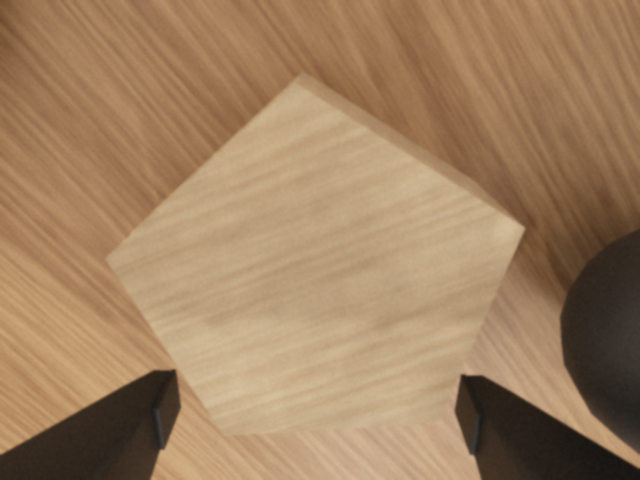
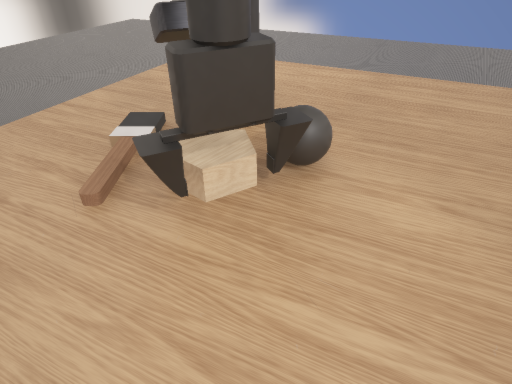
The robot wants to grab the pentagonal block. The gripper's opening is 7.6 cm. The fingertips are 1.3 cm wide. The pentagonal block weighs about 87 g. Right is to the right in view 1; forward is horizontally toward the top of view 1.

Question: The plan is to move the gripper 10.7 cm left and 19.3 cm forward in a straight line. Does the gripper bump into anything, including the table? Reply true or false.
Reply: true
